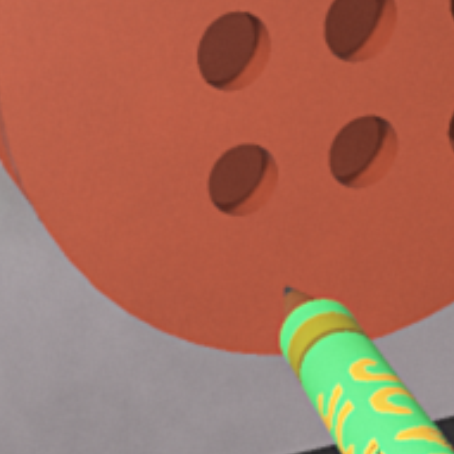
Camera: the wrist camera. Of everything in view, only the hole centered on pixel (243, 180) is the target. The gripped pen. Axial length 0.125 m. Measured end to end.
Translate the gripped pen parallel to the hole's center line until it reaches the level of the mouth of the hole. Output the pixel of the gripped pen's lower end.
(221, 227)
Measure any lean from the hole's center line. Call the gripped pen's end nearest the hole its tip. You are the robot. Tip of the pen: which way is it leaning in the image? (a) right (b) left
a
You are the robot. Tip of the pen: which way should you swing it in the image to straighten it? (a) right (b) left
b
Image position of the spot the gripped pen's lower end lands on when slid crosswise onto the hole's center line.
(312, 237)
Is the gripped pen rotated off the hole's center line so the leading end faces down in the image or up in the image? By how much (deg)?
0°
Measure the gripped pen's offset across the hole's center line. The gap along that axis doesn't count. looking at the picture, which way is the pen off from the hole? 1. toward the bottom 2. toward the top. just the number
1
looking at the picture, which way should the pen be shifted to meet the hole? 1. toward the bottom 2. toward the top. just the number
2
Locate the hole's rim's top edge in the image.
(247, 143)
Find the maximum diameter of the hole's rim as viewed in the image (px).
77 px
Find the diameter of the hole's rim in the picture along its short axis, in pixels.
65 px
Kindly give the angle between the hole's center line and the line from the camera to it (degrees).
25°
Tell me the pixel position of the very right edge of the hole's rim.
(277, 179)
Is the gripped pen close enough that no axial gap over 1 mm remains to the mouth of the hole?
No
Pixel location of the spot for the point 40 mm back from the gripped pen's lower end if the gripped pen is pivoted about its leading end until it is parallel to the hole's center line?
(422, 417)
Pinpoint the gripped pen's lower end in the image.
(287, 289)
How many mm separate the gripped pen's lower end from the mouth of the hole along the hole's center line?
26.9 mm
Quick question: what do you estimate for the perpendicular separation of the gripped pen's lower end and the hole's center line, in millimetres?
7.3 mm
